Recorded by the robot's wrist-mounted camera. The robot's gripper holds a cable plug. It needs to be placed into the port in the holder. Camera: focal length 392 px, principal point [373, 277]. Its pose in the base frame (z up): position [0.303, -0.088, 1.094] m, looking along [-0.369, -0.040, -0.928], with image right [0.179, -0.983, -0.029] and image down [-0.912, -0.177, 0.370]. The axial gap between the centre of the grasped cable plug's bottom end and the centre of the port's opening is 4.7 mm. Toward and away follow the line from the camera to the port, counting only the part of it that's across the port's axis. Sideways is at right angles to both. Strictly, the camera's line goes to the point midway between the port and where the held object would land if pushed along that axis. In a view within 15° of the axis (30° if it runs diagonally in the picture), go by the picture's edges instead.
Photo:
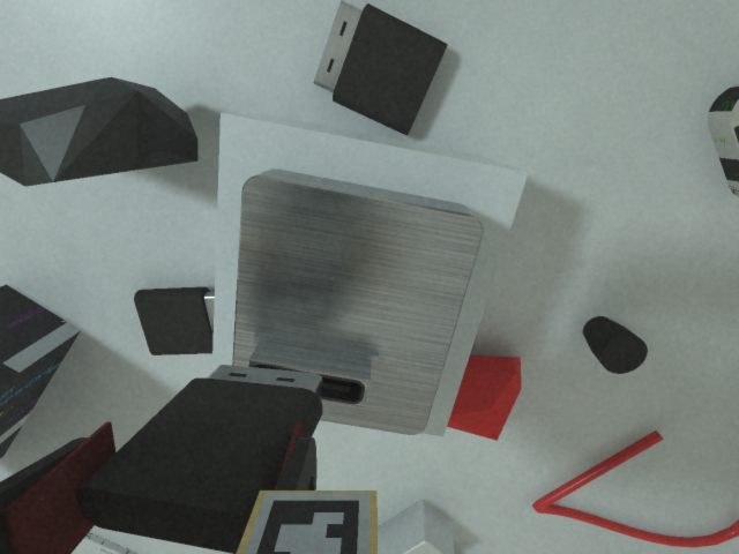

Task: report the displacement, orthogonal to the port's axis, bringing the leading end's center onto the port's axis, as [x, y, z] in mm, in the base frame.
[-3.8, -11.0, 0.0]
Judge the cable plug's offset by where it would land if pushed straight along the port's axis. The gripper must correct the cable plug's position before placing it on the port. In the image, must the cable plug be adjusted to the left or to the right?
To the right
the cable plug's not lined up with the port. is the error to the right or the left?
to the left
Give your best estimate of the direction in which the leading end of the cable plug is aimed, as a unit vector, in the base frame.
[0.02, -0.16, -0.99]
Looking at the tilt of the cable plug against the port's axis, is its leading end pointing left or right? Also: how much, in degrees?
right, 9°
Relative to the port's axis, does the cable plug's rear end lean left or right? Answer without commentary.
left
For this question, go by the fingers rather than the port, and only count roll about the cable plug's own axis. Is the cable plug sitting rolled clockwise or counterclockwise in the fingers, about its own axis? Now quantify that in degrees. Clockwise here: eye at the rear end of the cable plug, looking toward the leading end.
counterclockwise, 1°
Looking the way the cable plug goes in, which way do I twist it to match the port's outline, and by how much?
Clockwise, 12°
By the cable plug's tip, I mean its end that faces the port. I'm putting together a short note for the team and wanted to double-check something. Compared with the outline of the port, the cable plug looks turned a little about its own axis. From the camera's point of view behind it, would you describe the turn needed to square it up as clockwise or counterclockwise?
Clockwise
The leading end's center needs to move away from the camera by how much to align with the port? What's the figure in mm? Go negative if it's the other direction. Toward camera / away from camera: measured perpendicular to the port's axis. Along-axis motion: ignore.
1.6
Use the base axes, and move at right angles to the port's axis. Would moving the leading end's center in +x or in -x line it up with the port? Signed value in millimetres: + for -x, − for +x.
3.8
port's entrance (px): [307, 384]
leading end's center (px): [269, 378]
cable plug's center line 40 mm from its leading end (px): [184, 493]
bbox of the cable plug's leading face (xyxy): [218, 364, 323, 391]
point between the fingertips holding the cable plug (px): [208, 456]
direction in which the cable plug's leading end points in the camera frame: [0.19, -0.35, 0.92]
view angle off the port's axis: 38°
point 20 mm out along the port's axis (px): [294, 431]
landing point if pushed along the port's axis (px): [273, 368]
